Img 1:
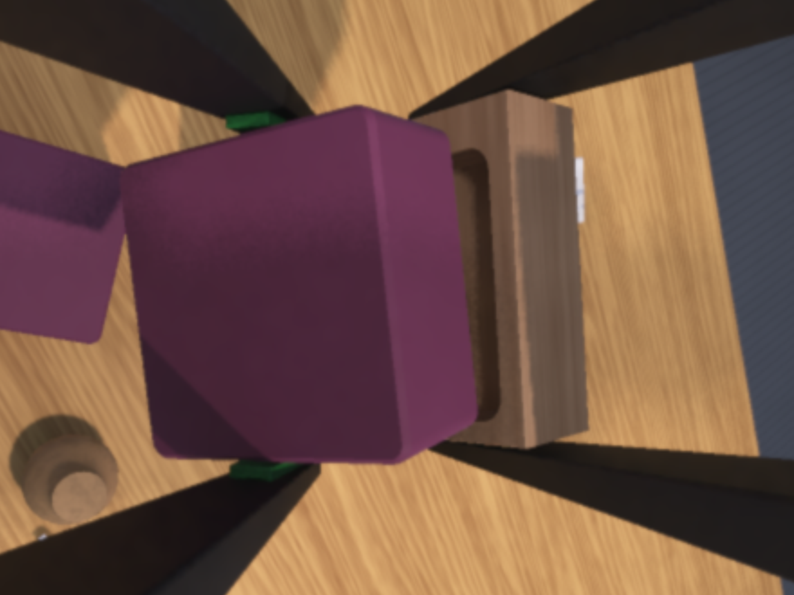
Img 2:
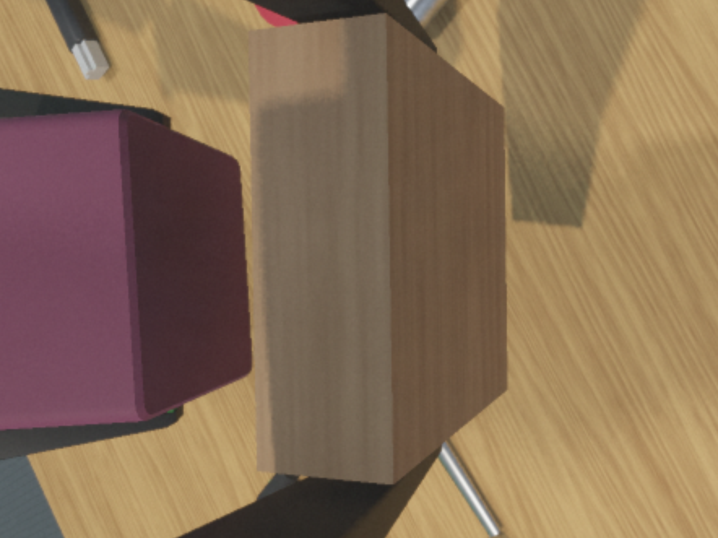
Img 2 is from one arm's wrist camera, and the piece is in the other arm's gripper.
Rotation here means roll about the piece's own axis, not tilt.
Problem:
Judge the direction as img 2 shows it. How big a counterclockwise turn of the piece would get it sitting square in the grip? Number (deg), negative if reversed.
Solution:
5

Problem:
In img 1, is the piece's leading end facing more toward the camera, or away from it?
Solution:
Away

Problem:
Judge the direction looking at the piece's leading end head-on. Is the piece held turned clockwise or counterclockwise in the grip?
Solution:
Clockwise
